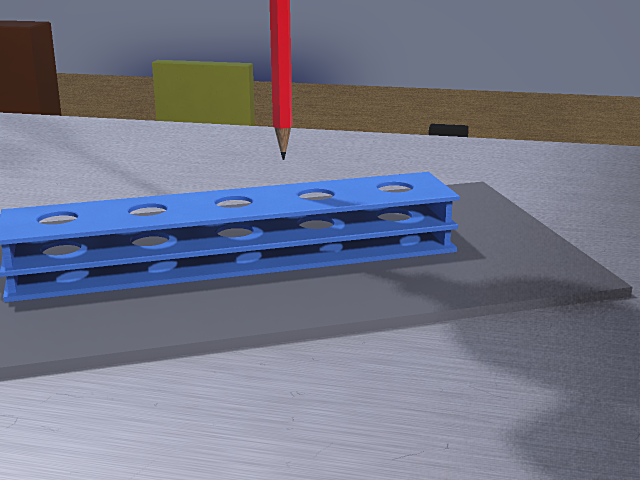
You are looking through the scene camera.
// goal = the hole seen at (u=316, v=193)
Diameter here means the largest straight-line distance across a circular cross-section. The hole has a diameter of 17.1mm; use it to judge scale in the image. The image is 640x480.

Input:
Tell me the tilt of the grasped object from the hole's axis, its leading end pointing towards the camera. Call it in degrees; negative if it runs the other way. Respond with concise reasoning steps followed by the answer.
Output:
If it were straight, the grasped object would be seen about 74° from end-on
It's seen about 74° from end-on
Its rear end leans 74 - 74 = 0°
=> 0
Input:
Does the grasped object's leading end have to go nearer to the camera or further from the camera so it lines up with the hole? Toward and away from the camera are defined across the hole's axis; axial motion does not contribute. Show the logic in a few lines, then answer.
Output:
Leading end at (283, 159), hole at (316, 193)
Gap along the axis ≈ 15.3 mm
Pushed straight in, it lands at (284, 190)
Its miss has a component of 3.3 px further from the camera
Scale that way ≈ 0.68 px/mm
Offset = 3.3 / 0.68 = 4.9 mm
=> nearer
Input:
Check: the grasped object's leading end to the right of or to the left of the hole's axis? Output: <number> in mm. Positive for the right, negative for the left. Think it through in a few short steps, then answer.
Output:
Leading end at (283, 159), hole at (316, 193)
Gap along the axis ≈ 15.3 mm
Pushed straight in, it lands at (284, 190)
Its miss has a component of 31.9 px to the left
Scale that way ≈ 2.14 px/mm
Offset = 31.9 / 2.14 = 14.9 mm
=> -14.9
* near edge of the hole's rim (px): (316, 199)
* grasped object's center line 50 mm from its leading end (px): (280, 50)
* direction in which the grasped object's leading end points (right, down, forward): [0.01, 0.93, 0.37]
